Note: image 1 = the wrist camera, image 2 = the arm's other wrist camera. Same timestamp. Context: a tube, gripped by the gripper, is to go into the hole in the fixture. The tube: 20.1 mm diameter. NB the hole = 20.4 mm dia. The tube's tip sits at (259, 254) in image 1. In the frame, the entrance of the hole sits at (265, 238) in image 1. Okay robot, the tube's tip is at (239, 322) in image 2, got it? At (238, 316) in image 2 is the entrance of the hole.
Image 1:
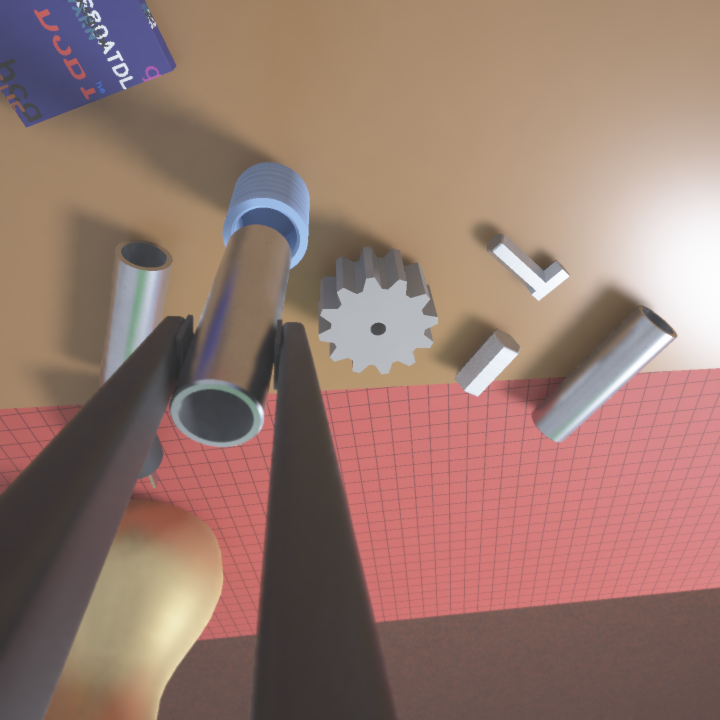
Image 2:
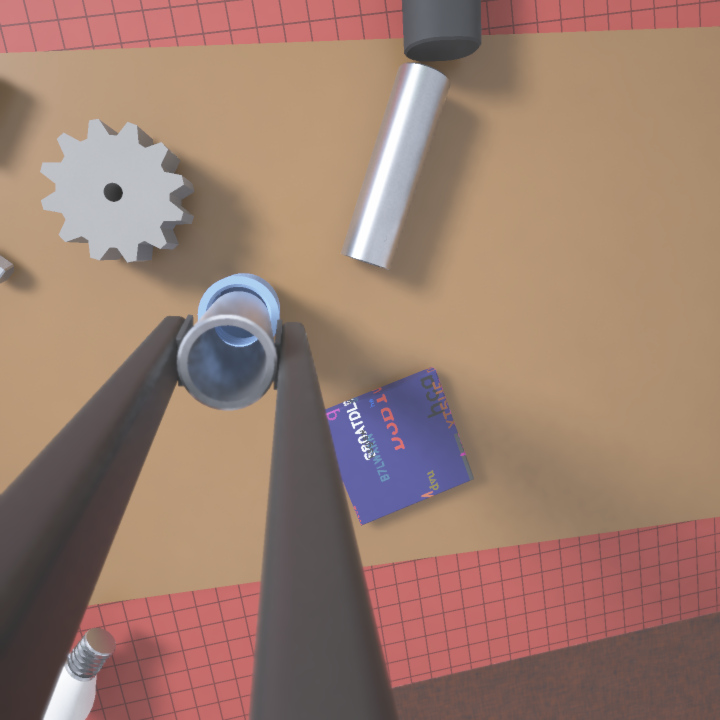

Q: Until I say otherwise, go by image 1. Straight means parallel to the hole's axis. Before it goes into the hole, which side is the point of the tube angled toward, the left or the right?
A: It's angled toward the right.

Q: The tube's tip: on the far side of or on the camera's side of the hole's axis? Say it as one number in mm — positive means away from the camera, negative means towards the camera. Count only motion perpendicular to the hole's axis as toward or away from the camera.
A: -0.4

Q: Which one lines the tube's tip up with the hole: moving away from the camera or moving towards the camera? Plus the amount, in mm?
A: Away, 0.4 mm
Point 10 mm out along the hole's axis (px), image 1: (263, 253)
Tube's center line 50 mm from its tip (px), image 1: (232, 355)
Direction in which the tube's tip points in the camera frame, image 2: [-0.17, -0.18, 0.97]
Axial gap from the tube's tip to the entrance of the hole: 12.0 mm
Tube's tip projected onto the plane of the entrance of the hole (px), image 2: (241, 318)
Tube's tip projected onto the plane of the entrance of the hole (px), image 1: (262, 236)

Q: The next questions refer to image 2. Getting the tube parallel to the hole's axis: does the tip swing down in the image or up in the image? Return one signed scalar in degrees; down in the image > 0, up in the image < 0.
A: 0

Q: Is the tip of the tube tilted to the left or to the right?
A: The tip is tilted to the left.

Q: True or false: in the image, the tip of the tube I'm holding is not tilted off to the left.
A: False
